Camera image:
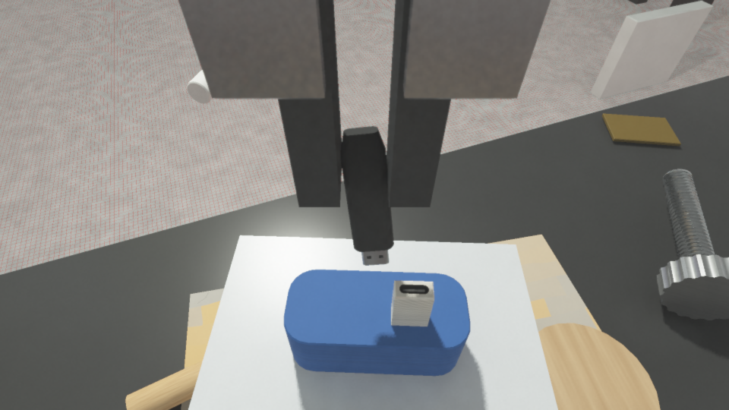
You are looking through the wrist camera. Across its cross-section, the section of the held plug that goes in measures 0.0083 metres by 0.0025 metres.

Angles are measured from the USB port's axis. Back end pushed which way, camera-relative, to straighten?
Toward the camera.

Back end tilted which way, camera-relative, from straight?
Away from the camera.

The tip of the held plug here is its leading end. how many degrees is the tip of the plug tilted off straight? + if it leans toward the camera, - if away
+16°

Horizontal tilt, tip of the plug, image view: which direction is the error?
Right

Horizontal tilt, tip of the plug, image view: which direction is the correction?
Left

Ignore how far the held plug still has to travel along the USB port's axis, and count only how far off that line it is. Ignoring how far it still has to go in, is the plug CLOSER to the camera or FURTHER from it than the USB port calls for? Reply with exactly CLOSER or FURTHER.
FURTHER

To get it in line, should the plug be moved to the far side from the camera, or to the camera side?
To the camera side, 6.4 mm.

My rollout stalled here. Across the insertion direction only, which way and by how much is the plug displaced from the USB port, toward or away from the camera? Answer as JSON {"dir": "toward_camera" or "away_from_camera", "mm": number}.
{"dir": "away_from_camera", "mm": 6.4}

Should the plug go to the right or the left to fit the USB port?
It should go to the right.
